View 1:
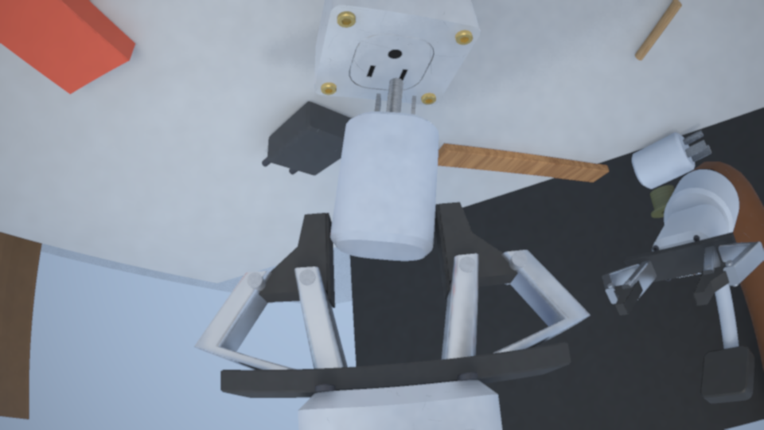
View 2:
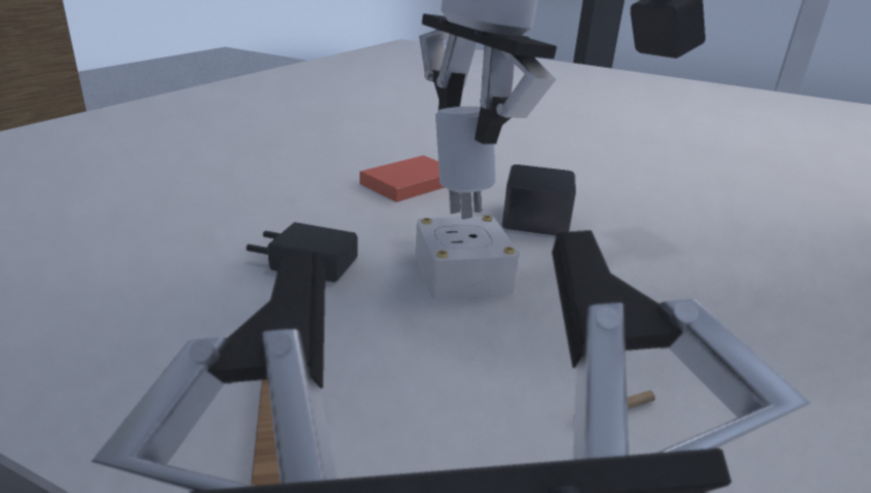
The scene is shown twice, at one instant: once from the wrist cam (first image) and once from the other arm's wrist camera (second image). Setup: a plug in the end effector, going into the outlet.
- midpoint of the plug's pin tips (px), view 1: (396, 90)
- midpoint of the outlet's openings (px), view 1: (390, 64)
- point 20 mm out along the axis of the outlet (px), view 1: (395, 107)
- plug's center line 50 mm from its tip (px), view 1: (383, 227)
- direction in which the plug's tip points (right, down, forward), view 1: [0.09, -0.94, 0.32]
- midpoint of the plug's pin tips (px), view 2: (469, 213)
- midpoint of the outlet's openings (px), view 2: (463, 236)
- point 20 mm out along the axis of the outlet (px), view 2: (466, 204)
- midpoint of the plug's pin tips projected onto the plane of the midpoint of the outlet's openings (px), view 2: (467, 236)
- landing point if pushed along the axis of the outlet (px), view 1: (393, 60)
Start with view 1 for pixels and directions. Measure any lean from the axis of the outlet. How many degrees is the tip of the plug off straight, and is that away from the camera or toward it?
2°, toward the camera
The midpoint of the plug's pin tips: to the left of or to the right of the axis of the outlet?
right
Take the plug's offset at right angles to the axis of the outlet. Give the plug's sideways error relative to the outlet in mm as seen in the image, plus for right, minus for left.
+1.1 mm
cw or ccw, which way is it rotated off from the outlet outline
ccw
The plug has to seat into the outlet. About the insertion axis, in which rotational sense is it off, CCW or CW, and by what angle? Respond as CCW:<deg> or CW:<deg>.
CCW:16
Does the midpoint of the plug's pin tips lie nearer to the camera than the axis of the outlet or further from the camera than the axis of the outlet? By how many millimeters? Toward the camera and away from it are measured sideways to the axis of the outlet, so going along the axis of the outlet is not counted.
nearer, 1.9 mm
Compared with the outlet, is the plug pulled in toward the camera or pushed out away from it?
Pulled in
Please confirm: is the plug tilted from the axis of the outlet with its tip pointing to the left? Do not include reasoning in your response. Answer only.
no
